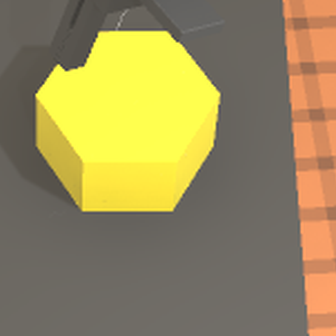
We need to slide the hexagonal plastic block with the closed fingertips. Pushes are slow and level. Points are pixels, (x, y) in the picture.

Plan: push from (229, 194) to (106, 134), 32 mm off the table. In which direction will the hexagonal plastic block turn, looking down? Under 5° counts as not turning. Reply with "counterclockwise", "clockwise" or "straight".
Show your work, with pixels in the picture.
In the picture, it goes mostly left.
The center of mass is at (126, 121). Projected to the push's height, it's at (127, 103).
The push's line passes below the center of mass.
Pushing left, below the center of mass, turns it clockwise.
Answer: clockwise
